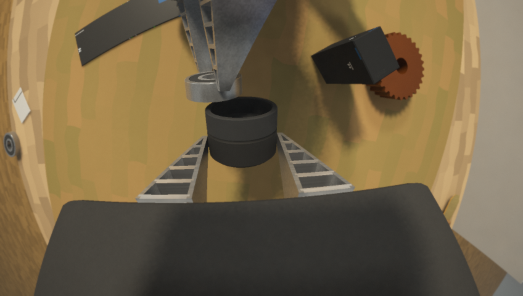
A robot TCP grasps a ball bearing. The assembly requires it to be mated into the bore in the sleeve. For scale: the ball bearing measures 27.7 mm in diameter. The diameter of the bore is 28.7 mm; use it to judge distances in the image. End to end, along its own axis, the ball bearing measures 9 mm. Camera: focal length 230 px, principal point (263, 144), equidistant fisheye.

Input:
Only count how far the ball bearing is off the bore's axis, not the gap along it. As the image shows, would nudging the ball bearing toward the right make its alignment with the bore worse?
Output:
No
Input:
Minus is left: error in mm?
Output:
-12.6 mm
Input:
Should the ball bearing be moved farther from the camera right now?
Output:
No
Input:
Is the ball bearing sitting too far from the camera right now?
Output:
Yes
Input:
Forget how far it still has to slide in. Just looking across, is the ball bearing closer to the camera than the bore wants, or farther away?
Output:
farther away
